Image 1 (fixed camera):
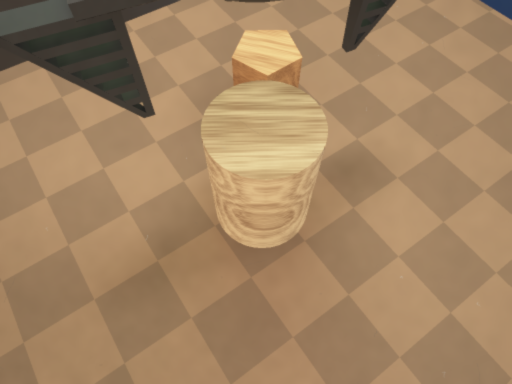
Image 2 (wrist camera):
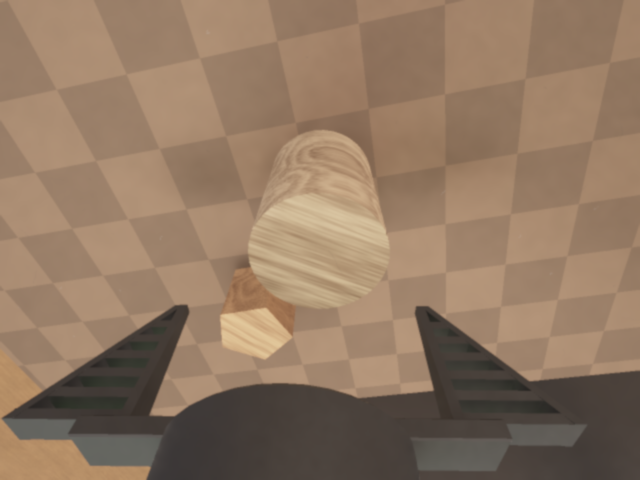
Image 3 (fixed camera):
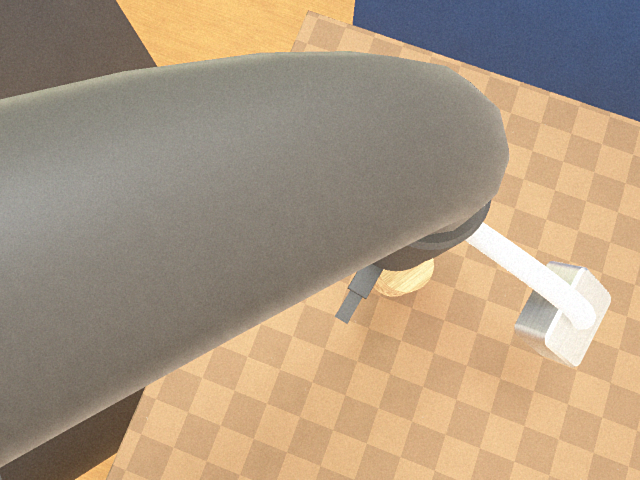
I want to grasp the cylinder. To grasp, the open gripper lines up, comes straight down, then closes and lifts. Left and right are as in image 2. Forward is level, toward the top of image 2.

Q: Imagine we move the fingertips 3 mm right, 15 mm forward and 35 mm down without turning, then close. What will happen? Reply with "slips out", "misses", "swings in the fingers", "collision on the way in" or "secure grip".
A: secure grip
